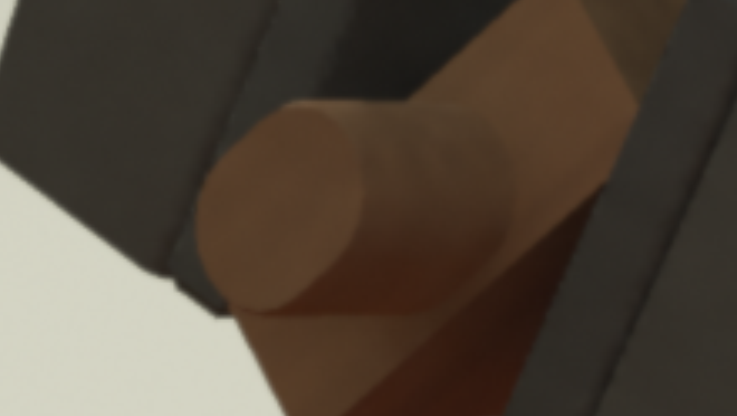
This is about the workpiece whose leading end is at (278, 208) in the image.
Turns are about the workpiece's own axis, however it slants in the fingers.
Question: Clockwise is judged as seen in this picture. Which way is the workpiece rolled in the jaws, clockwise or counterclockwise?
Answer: Clockwise
